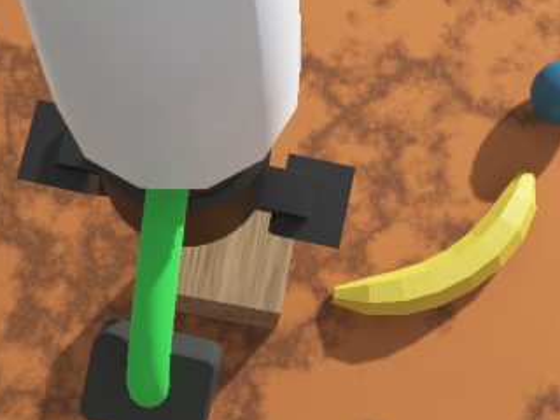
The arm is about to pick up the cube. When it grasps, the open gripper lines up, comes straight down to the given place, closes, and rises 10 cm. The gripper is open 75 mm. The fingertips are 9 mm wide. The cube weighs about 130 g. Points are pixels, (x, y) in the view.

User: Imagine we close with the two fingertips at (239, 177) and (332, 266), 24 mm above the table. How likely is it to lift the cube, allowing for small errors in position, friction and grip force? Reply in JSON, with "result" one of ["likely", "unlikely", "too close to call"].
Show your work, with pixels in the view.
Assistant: Way in: clear.
The fingers overlap it by 35 mm from their tips.
They meet a corner or a slope.
That's too steep for friction to hold.
Answer: {"result": "unlikely"}
